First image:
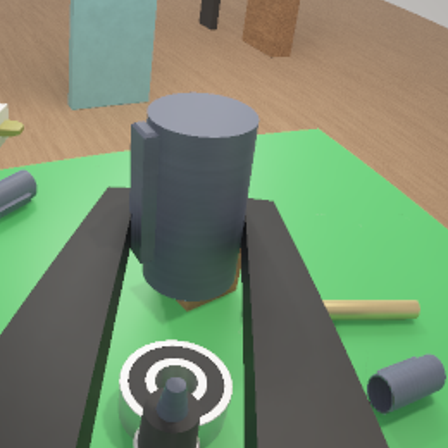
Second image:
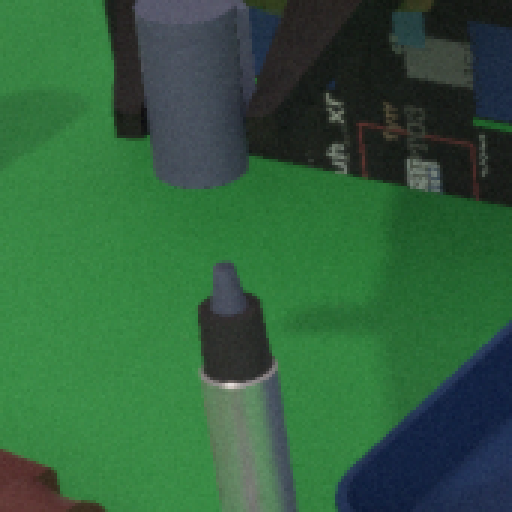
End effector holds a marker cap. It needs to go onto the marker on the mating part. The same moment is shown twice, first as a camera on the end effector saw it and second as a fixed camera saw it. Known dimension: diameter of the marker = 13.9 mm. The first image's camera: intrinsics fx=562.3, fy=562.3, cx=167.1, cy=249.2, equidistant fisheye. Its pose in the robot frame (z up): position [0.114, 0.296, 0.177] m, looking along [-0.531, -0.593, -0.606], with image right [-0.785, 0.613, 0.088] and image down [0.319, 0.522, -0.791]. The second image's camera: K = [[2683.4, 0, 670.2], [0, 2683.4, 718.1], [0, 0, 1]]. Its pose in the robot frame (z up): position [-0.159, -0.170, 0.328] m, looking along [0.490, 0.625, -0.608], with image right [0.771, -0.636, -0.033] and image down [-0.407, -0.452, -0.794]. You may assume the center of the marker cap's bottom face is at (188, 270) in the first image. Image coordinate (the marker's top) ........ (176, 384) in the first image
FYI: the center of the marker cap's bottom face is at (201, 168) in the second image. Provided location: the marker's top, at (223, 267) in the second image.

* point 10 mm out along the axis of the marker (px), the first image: (181, 352)
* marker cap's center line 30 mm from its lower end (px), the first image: (202, 121)
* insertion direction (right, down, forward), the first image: [-0.09, 0.79, 0.61]
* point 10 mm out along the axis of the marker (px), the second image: (216, 219)
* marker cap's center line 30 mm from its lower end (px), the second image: (184, 12)
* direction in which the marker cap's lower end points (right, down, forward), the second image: [0.00, 0.79, 0.61]
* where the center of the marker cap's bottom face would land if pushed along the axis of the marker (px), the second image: (219, 285)
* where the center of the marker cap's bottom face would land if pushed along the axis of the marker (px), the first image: (175, 357)
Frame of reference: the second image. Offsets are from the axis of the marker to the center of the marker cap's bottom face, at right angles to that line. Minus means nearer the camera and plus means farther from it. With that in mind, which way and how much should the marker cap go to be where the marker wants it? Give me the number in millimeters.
+7.3 mm
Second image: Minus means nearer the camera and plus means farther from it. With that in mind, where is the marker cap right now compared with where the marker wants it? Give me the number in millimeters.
-7.3 mm
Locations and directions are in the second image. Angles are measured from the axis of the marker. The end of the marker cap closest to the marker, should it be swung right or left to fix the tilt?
It should be swung right.
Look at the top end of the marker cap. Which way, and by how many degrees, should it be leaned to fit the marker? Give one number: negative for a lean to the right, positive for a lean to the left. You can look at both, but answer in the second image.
+2°
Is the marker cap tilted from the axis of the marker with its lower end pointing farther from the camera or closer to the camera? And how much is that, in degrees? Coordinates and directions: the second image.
0°
